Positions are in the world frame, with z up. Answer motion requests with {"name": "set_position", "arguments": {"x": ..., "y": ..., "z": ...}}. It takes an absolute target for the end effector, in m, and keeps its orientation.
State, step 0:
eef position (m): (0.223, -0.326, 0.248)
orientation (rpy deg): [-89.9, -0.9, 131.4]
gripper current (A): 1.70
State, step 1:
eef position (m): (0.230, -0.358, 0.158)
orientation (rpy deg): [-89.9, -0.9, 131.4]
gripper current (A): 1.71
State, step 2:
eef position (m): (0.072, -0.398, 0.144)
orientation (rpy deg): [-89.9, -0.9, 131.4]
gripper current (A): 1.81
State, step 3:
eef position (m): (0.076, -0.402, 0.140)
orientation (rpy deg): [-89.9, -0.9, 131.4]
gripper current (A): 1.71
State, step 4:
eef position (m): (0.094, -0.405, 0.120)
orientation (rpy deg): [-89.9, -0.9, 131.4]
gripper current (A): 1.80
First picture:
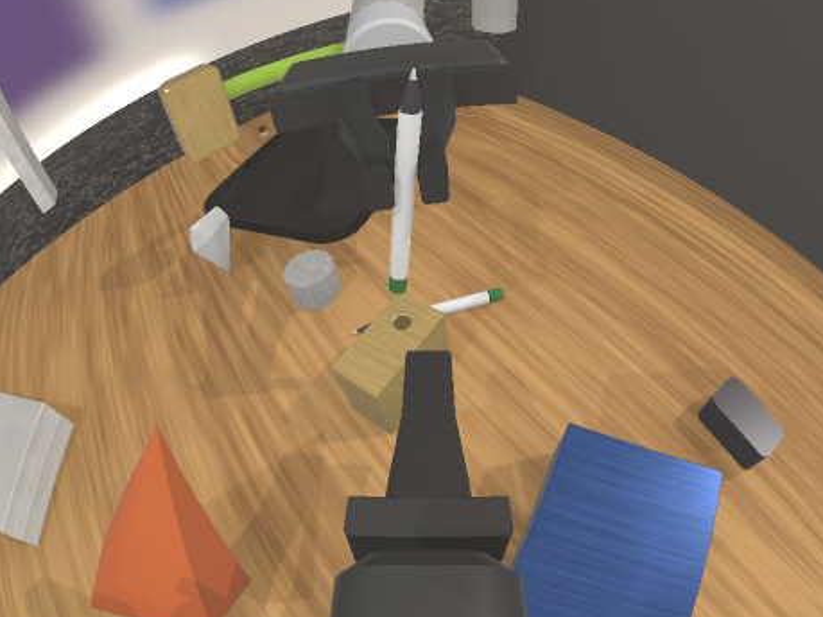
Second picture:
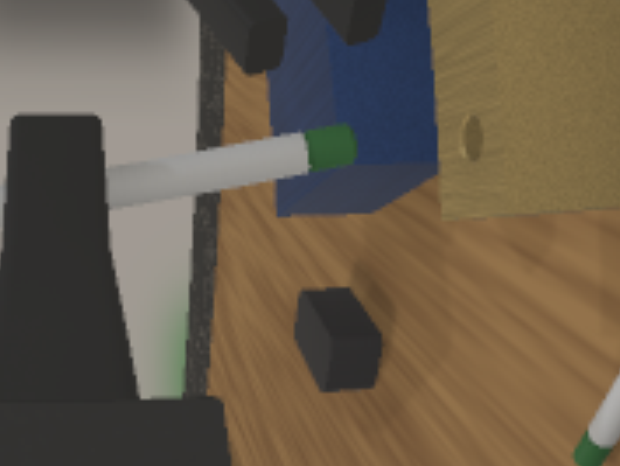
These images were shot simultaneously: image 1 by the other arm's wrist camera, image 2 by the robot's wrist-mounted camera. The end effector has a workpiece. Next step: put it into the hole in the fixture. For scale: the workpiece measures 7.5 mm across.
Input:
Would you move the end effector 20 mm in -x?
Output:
{"name": "set_position", "arguments": {"x": 0.074, "y": -0.405, "z": 0.120}}
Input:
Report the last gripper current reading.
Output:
1.80 A
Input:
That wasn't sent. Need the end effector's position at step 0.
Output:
(0.223, -0.326, 0.248)
